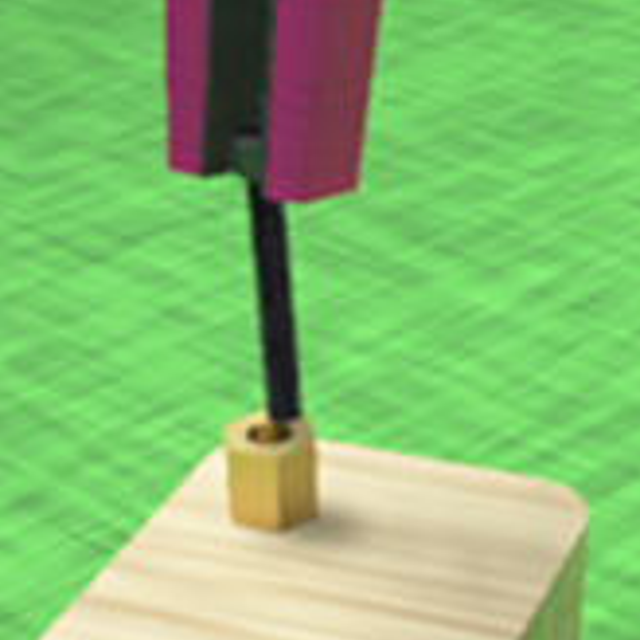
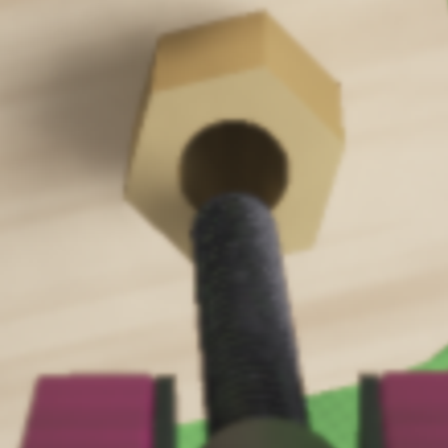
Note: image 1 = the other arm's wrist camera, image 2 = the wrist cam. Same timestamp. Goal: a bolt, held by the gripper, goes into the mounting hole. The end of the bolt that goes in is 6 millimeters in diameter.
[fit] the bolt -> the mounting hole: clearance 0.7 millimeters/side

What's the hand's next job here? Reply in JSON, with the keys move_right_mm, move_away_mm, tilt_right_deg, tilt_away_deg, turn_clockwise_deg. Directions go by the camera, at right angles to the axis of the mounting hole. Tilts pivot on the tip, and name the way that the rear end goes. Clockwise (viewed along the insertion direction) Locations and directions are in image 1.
{"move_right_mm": -2.4, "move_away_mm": -3.0, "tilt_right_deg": 2, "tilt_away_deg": -2, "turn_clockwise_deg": 0}
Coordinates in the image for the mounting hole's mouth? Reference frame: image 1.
(269, 433)
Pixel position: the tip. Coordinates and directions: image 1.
(284, 416)
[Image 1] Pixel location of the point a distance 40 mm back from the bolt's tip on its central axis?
(262, 153)
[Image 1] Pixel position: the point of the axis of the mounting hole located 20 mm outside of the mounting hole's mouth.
(264, 308)
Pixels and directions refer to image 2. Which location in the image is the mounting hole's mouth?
(233, 172)
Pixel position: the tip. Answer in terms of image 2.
(233, 232)
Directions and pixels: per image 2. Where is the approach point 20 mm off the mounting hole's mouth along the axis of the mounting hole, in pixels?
(231, 290)
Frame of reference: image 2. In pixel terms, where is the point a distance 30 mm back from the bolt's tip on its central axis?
(258, 433)
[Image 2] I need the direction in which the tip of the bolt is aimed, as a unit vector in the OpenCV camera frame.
[-0.05, -0.37, 0.93]
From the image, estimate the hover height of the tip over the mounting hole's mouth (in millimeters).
1.2 mm
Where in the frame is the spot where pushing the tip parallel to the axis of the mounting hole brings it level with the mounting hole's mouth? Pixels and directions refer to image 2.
(233, 225)
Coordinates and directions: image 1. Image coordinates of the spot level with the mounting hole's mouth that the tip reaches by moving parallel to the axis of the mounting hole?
(285, 423)
